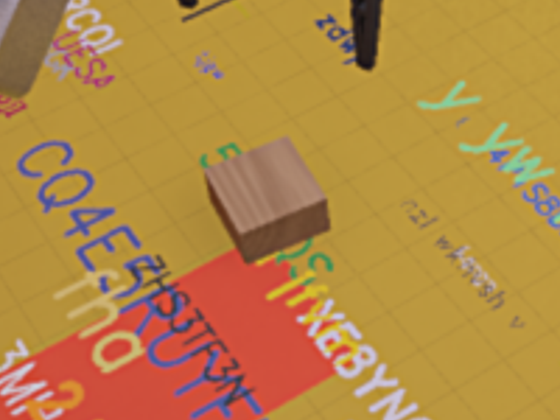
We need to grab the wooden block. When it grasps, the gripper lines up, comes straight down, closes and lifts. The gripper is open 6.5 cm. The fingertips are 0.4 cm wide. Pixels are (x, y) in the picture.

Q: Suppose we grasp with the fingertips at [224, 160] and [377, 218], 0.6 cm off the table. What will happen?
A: It slips out as the fingers close.
